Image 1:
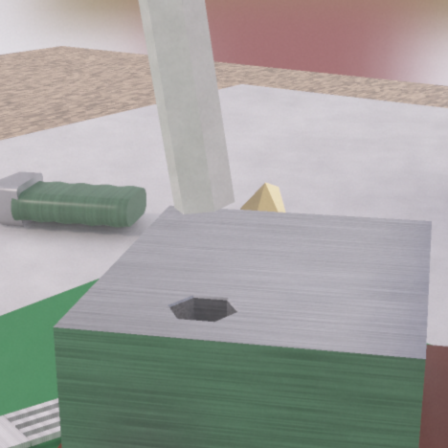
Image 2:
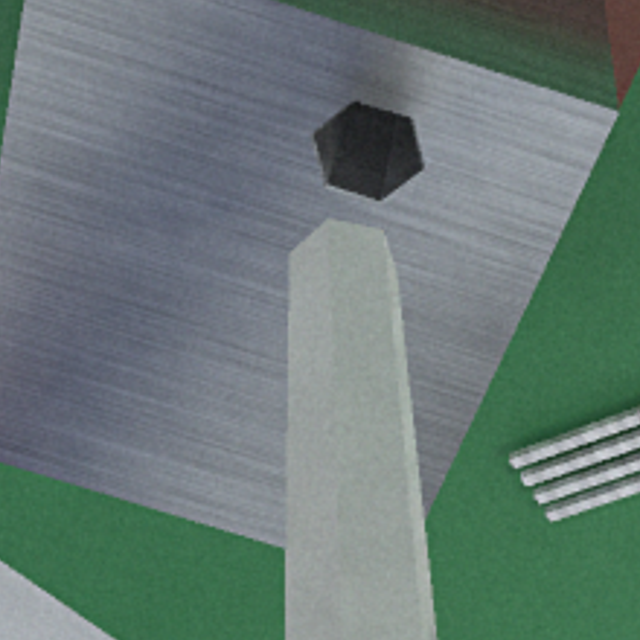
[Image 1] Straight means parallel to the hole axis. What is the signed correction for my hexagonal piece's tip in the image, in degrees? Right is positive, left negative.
-8°

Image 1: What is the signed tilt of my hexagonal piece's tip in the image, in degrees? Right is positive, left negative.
8°

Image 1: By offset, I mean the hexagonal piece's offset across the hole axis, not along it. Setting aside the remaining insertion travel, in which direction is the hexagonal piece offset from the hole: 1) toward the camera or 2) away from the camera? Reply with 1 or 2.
2
